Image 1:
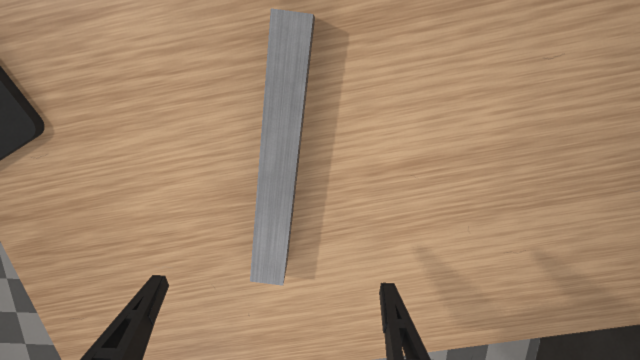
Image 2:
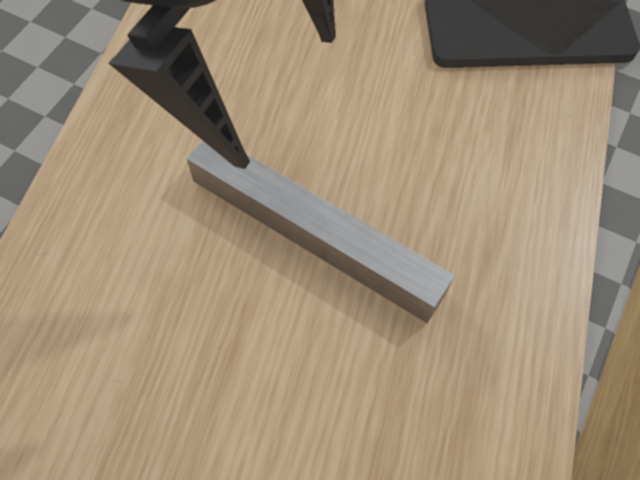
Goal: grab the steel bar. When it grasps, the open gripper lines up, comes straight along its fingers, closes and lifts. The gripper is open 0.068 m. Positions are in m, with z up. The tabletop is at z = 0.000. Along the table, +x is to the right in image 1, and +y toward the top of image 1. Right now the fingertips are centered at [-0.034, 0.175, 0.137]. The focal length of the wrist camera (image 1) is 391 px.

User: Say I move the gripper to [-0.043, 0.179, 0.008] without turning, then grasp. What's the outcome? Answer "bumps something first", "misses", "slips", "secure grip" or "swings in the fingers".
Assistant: secure grip

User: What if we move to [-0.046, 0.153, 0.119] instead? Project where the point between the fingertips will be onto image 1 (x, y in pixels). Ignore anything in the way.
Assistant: [252, 303]

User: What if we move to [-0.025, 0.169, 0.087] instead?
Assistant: [309, 231]
